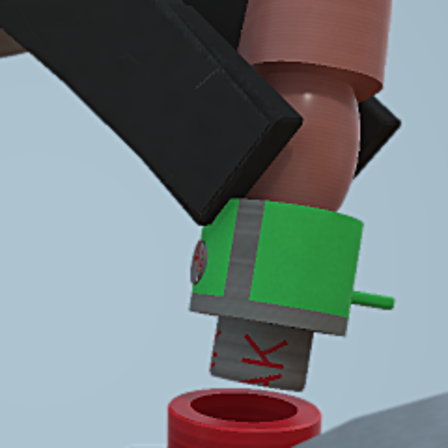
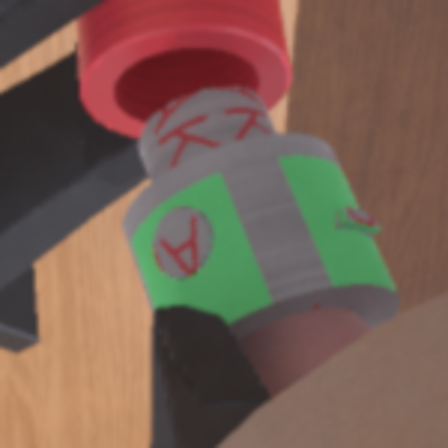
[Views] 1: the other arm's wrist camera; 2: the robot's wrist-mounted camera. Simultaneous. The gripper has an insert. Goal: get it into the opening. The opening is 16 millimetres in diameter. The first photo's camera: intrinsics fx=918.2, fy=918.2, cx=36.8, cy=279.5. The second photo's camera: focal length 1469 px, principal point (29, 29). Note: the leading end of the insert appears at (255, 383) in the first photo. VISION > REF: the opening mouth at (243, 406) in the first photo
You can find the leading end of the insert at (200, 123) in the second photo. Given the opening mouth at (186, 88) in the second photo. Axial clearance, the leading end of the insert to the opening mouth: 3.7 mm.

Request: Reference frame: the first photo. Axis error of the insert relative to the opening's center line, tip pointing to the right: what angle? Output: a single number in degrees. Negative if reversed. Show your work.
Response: Tip at (255, 383)
50 mm back along its center line: (308, 60)
If it were straight, that would be at (265, 45)
The difference has a component of 45.0 px to the right
At about 6.98 px/mm, that's 45.0 / 6.98 = 6.4 mm
Its back end leans asin(6.4 / 50) = 7° that way, so its tip points to the left
Answer: -7

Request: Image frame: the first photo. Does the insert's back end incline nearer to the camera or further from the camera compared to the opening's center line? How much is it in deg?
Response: Further, 12°
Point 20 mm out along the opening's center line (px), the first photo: (247, 276)
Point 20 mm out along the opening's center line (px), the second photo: (204, 255)
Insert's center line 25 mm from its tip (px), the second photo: (284, 332)
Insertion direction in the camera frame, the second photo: [-0.03, -0.82, 0.58]
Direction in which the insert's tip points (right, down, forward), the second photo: [-0.27, -0.79, 0.55]
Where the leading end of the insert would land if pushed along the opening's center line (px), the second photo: (196, 94)
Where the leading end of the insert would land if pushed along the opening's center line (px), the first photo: (255, 406)
